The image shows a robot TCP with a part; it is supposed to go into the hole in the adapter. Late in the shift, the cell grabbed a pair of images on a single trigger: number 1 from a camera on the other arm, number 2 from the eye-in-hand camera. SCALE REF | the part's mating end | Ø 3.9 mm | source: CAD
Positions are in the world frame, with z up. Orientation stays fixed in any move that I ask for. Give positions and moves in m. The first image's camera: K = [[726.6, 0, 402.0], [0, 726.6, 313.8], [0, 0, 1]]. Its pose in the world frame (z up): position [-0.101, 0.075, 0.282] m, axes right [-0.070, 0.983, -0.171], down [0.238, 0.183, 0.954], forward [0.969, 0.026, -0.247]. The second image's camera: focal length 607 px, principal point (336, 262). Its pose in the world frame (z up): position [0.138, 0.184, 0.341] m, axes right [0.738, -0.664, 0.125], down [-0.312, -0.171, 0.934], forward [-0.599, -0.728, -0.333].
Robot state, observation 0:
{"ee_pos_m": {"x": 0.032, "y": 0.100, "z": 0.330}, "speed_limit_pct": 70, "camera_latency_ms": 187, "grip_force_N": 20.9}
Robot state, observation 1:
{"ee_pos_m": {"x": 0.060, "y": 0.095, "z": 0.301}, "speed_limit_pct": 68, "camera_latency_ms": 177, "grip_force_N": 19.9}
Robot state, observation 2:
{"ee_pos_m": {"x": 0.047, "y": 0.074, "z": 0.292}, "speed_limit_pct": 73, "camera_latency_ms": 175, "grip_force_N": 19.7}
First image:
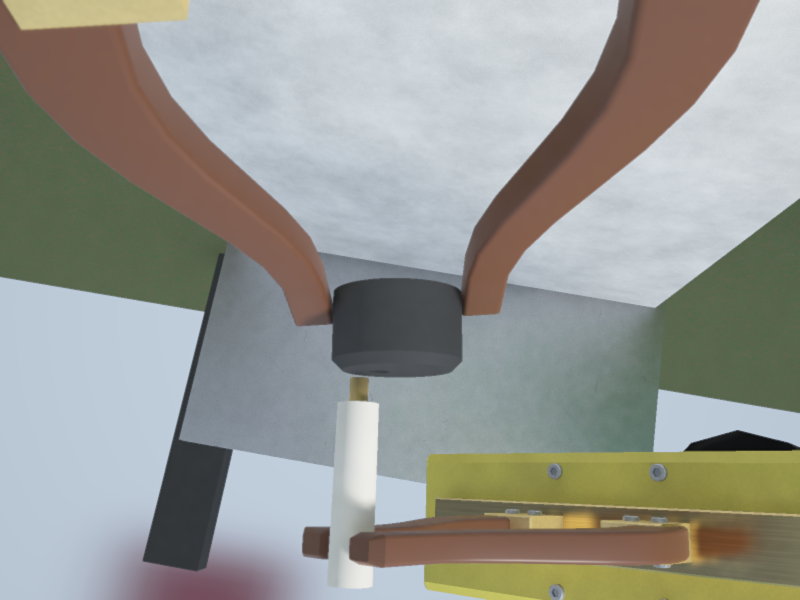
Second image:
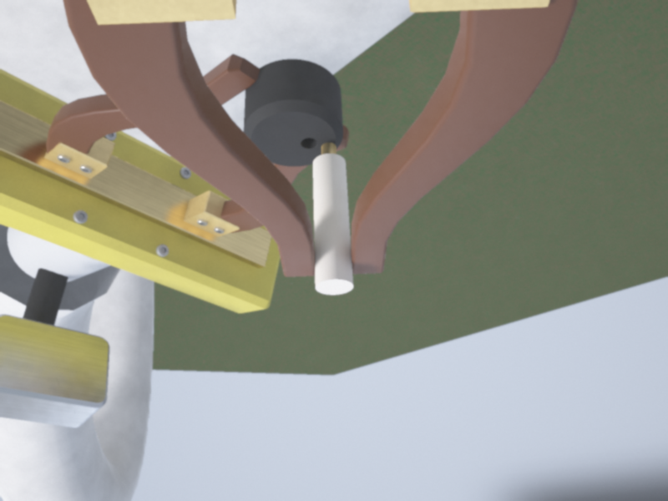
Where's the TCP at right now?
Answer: {"x": 0.047, "y": 0.074, "z": 0.292}
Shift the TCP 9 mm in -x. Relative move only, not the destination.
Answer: {"x": -0.009, "y": 0.000, "z": 0.000}
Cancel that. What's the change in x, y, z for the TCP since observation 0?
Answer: {"x": 0.015, "y": -0.026, "z": -0.038}
